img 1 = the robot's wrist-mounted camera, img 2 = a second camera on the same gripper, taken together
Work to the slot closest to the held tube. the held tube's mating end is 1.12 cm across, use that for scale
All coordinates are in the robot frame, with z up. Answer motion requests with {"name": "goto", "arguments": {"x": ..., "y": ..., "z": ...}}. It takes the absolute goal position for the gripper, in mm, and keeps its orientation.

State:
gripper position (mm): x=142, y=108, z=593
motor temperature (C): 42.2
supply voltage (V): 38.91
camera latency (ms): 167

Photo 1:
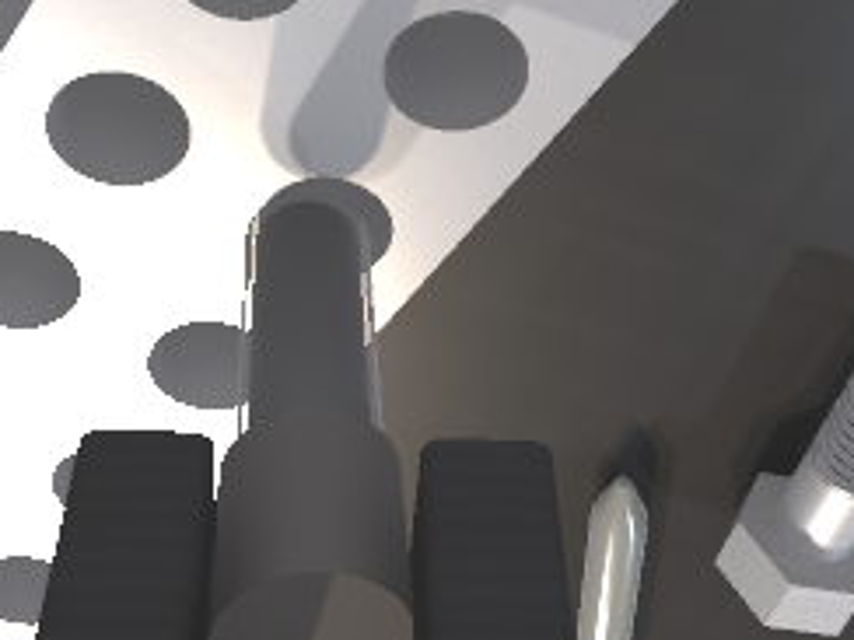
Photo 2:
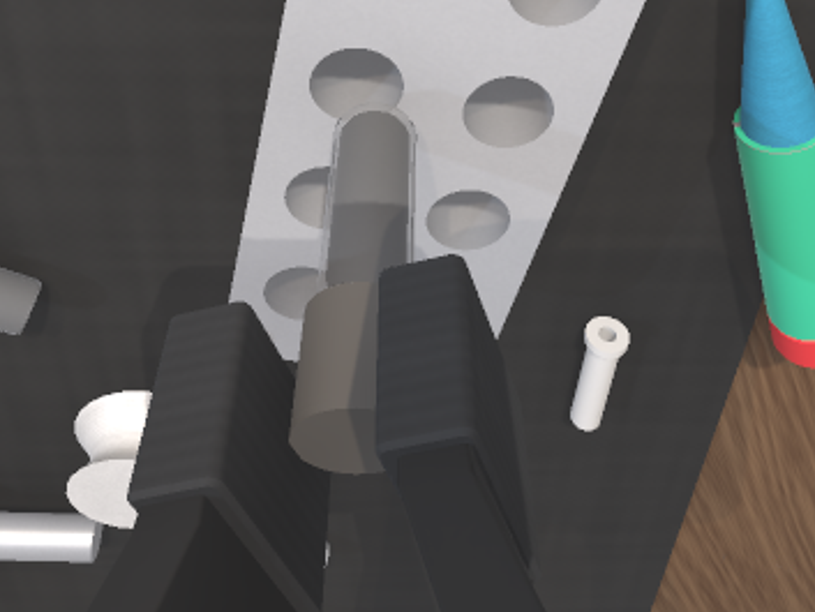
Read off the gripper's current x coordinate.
142
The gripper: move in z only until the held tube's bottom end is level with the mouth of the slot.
{"name": "goto", "arguments": {"x": 142, "y": 108, "z": 588}}
